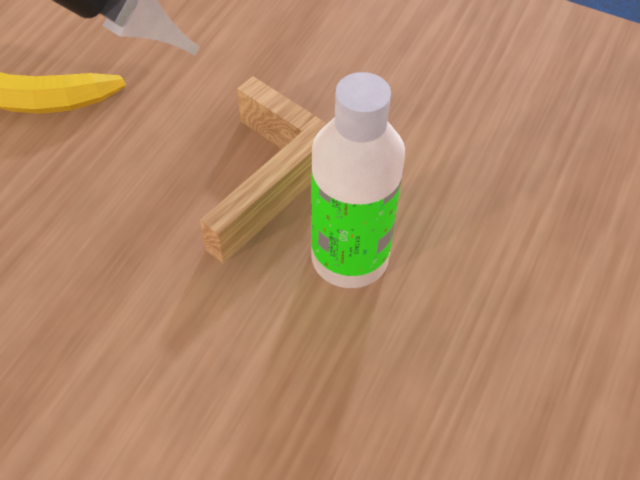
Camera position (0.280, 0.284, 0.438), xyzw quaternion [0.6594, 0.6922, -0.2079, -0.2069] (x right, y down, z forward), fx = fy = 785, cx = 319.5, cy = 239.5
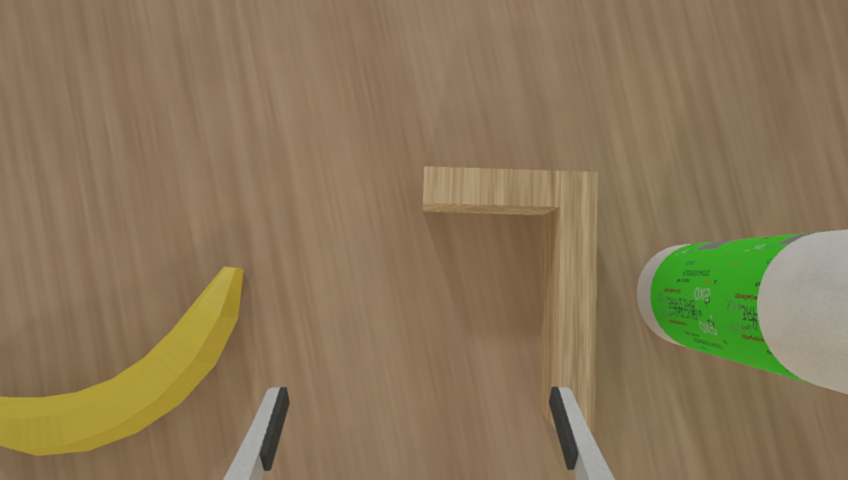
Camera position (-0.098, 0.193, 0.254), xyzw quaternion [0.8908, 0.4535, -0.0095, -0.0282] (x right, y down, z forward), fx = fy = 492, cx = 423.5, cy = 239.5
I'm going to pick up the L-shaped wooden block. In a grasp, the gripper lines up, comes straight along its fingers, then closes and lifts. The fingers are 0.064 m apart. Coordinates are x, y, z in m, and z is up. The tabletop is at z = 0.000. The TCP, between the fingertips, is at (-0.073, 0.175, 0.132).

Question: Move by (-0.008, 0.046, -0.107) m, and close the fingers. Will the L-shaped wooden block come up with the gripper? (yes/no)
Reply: no

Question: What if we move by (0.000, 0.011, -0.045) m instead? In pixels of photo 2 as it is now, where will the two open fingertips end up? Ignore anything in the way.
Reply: (351, 340) and (540, 340)

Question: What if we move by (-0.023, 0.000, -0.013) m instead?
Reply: (253, 314) and (487, 314)

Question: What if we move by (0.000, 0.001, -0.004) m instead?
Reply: (296, 387) and (548, 386)

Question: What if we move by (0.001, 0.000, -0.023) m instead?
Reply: (310, 376) and (530, 376)

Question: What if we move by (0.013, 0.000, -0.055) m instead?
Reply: (351, 385) and (531, 385)

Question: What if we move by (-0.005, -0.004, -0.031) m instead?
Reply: (296, 362) and (503, 362)

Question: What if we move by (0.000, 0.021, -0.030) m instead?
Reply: (369, 329) and (578, 329)
